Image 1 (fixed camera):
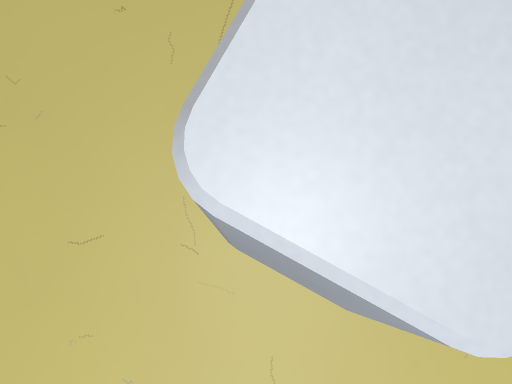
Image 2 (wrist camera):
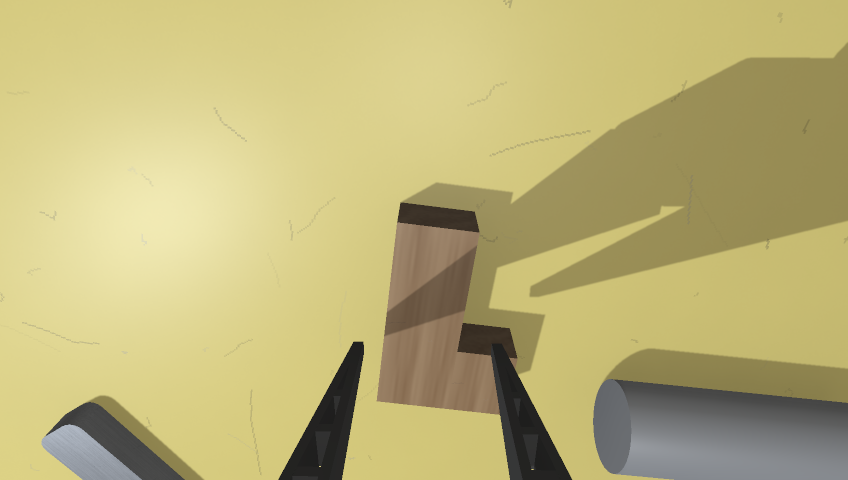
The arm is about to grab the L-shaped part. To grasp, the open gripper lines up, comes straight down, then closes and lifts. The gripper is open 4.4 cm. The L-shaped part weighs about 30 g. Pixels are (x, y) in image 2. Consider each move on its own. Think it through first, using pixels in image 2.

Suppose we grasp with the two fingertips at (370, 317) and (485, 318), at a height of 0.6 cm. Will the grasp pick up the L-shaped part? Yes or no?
Way in: clear.
The fingers overlap it by 1.3 cm from their tips.
Width at the pads: 2.7 cm
Once gripped, the pads press on it about 5° from head-on.
Weight: about 30 g
Center of mass: (437, 323), 0.5 cm horizontally from the middle of where it's gripped
The pads can hold that.
Answer: Yes

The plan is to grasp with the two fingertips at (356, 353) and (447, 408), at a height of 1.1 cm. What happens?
Way in: clear.
The fingers overlap it by 0.8 cm from their tips.
They only catch its edge, so the first finger pushes it aside.
Answer: A finger catches its edge, and pushes it aside.

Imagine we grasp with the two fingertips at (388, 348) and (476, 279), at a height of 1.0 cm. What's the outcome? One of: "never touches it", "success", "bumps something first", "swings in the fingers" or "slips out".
Way in: a finger hits the L-shaped part at (381, 359).
Answer: bumps something first

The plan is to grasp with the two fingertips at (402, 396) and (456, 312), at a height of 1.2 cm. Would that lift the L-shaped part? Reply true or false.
Way in: a finger hits the L-shaped part at (461, 325).
Answer: false

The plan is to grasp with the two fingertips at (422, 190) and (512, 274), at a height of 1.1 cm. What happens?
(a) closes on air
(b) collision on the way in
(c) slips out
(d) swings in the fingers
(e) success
Way in: clear.
The fingers overlap it by 0.8 cm from their tips.
They meet a corner or a slope.
That's too steep for friction to hold.
Answer: c

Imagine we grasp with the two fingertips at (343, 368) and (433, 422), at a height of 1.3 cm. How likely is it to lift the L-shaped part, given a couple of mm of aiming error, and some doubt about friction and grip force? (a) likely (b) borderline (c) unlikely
Way in: clear.
The fingers overlap it by 0.7 cm from their tips.
They only catch its edge, so the first finger pushes it aside.
Answer: c
